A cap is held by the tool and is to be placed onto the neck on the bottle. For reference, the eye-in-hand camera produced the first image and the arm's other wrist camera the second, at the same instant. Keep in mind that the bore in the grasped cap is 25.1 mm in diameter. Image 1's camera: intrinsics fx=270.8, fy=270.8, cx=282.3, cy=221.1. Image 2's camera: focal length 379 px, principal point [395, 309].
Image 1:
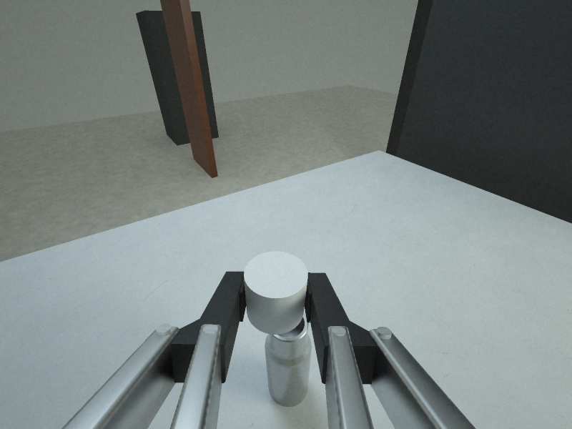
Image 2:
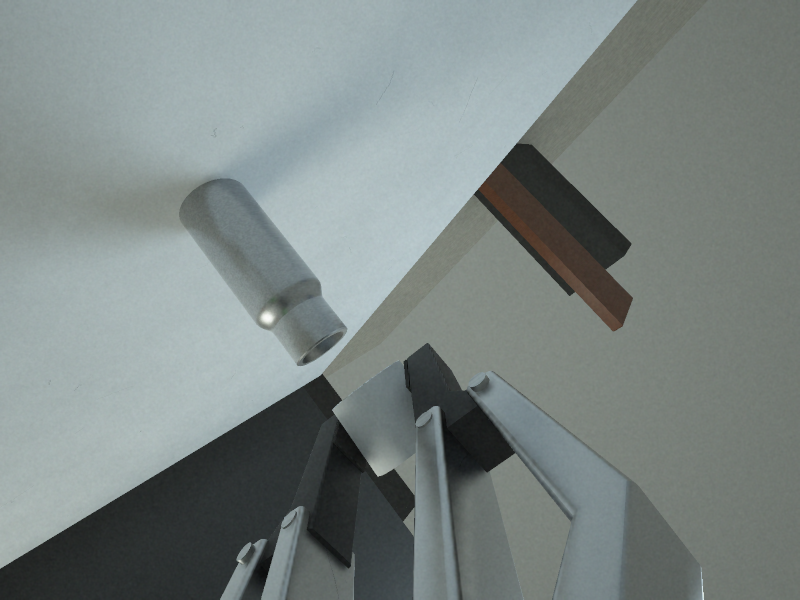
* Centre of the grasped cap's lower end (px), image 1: [275, 308]
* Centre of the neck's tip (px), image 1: [288, 322]
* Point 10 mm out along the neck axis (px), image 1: [288, 311]
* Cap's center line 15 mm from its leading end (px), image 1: [275, 289]
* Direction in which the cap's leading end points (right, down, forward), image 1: [-0.03, 0.82, 0.58]
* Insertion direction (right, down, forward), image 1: [0.01, 0.82, 0.58]
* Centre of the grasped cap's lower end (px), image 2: [366, 384]
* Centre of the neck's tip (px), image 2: [323, 347]
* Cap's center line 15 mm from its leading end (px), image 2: [391, 420]
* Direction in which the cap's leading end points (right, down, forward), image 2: [-0.60, -0.78, 0.17]
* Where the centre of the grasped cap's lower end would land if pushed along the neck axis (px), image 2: [329, 336]
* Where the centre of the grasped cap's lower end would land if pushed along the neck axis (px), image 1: [276, 333]
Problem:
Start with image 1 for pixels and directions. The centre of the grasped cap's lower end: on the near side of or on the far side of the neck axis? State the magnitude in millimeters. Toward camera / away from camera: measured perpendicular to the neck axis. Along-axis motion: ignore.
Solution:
6.8 mm to the near side
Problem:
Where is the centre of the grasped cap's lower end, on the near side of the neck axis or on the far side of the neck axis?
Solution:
Near side
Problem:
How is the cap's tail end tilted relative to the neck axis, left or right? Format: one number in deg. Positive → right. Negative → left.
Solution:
2
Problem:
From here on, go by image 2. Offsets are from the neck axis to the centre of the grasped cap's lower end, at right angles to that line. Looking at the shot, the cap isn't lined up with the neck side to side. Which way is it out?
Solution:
Right
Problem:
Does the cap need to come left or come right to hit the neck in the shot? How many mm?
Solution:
Left, 4.0 mm
